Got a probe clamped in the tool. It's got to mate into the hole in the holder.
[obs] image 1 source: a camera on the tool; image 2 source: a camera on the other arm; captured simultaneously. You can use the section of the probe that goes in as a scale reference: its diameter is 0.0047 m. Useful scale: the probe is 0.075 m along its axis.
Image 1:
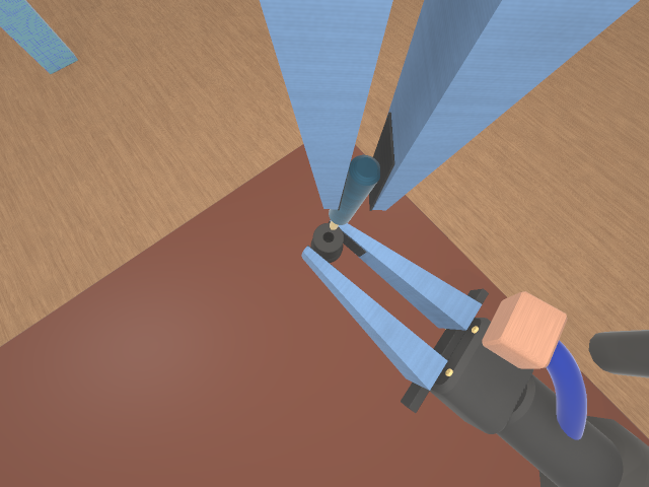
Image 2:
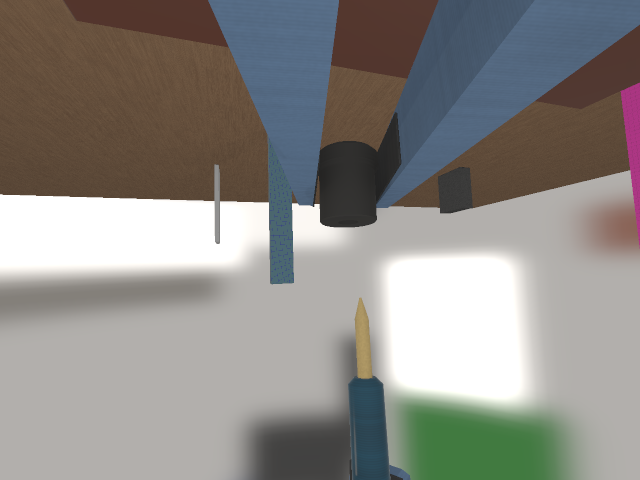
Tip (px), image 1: (331,229)
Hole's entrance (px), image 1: (328,237)
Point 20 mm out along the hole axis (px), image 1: (330,226)
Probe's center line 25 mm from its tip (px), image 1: (339,215)
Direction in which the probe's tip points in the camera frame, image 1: [-0.13, 0.22, 0.97]
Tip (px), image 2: (360,297)
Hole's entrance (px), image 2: (348,222)
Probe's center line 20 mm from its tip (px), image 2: (364,360)
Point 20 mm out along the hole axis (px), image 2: (350,277)
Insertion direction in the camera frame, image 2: [-0.02, -0.99, 0.16]
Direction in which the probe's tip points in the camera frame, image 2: [-0.02, -0.96, 0.27]
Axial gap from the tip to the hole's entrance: 26.9 mm
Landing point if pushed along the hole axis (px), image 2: (357,220)
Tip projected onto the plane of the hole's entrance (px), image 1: (328,242)
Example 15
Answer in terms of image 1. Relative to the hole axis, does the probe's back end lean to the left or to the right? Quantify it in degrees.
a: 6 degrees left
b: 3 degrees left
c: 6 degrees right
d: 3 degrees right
c
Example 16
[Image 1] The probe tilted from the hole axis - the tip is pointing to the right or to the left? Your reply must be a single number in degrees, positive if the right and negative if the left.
-6
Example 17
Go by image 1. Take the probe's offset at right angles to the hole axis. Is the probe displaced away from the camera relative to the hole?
No
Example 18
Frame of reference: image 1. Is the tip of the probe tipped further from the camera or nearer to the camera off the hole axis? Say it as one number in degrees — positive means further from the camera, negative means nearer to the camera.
3
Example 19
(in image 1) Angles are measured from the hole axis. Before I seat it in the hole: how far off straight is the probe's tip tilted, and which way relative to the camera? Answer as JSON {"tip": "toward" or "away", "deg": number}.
{"tip": "away", "deg": 3}
